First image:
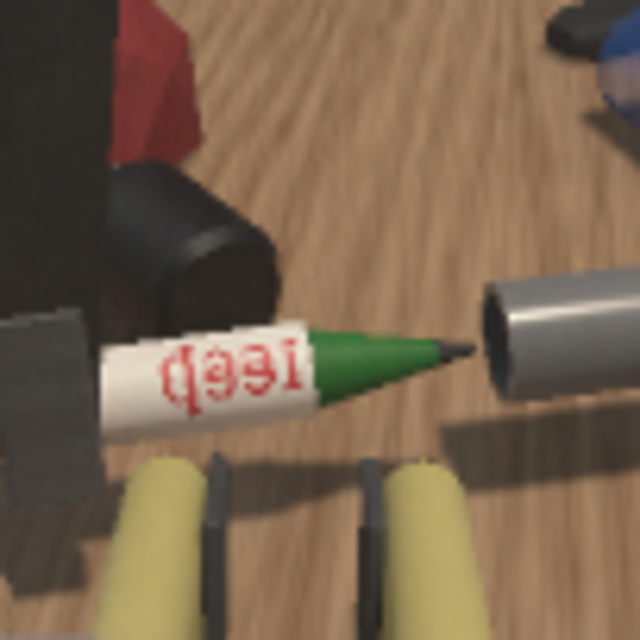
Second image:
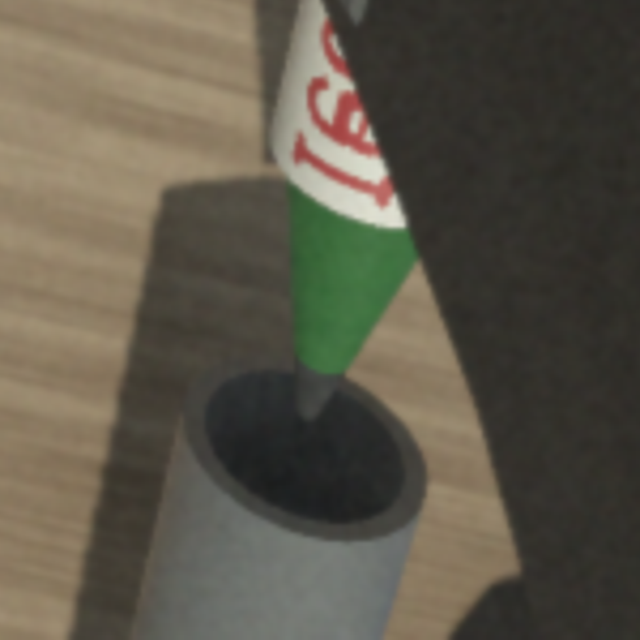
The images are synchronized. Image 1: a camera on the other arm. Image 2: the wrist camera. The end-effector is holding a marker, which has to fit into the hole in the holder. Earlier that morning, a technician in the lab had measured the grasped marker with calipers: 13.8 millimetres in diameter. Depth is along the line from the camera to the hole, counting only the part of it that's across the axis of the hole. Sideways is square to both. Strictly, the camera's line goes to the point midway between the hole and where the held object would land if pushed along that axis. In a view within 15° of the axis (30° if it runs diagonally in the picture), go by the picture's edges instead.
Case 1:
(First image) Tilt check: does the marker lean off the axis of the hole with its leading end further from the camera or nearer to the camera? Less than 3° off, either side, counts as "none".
none
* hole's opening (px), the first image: x=496, y=344
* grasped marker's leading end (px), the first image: x=476, y=348
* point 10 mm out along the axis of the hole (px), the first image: x=428, y=352
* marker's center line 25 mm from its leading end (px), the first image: x=303, y=371
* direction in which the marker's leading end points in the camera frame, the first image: [0.98, -0.14, 0.13]
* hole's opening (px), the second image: x=303, y=443
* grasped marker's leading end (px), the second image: x=307, y=412
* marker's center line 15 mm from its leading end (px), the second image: x=345, y=262
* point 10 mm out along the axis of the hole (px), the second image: x=328, y=346
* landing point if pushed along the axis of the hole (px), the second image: x=299, y=441
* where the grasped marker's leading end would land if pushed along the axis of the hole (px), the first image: x=496, y=346
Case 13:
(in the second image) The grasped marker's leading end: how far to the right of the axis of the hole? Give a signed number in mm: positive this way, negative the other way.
0
